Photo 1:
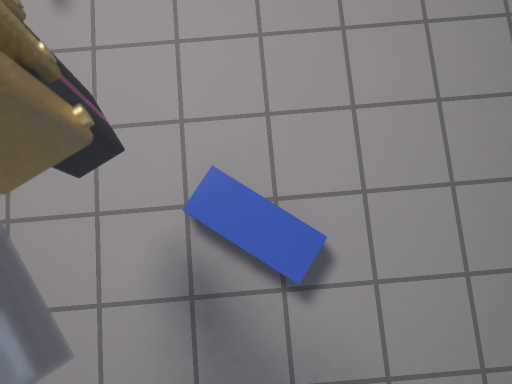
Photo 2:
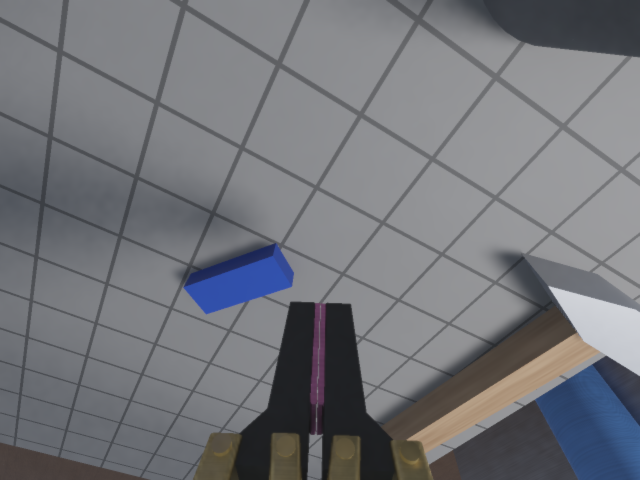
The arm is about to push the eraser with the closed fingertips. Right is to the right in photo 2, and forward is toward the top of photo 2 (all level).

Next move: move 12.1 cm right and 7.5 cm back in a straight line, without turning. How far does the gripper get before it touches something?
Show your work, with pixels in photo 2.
Path of the gripper's tip: [320, 318] to [566, 431]
Height above the table: 6.4 cm to 6.4 cm
Nothing is in the way.
Answer: All the way
